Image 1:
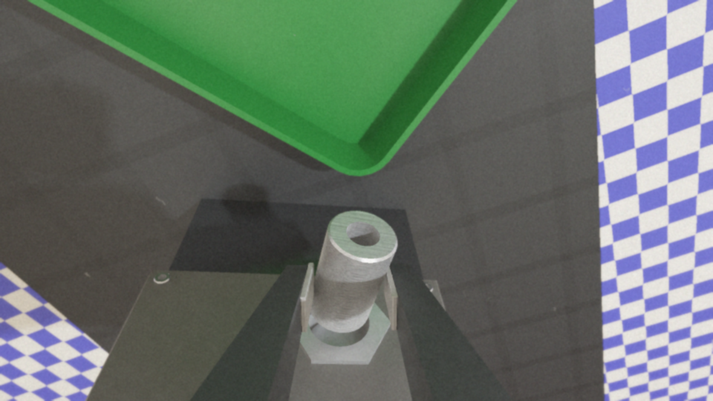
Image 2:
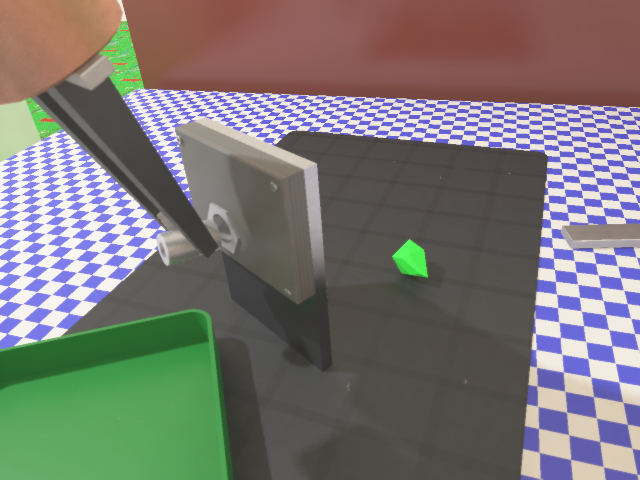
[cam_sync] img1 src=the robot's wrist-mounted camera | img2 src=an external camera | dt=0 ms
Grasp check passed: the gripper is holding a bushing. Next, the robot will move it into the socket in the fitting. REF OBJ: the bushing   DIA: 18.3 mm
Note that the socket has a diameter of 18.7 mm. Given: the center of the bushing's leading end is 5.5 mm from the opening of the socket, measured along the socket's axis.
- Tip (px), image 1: (339, 305)
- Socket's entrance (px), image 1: (339, 320)
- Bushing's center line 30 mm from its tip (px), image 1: (363, 234)
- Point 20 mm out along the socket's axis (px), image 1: (345, 272)
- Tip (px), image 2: (214, 234)
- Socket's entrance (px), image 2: (221, 228)
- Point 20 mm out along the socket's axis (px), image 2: (191, 243)
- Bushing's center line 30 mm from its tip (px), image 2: (163, 250)
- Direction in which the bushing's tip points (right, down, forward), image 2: [0.82, -0.29, 0.50]
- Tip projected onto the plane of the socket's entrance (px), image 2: (222, 230)
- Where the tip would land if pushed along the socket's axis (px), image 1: (337, 317)

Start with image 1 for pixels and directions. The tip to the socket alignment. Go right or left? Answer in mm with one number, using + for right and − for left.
+1

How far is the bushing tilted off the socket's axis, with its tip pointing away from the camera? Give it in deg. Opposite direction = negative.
+5

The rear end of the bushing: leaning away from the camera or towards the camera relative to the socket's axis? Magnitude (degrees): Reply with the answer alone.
Towards, 5°

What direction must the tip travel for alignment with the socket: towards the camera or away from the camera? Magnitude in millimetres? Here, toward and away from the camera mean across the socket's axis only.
Towards, 1 mm

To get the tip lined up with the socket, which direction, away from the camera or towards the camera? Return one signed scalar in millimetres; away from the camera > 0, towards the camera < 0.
-1

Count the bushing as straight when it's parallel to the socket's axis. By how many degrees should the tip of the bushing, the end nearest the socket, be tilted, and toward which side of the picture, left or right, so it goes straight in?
7° to the right

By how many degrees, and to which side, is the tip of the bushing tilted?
7° to the left

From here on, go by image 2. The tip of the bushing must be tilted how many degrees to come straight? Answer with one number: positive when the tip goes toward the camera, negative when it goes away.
-3°

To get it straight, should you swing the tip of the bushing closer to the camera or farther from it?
farther
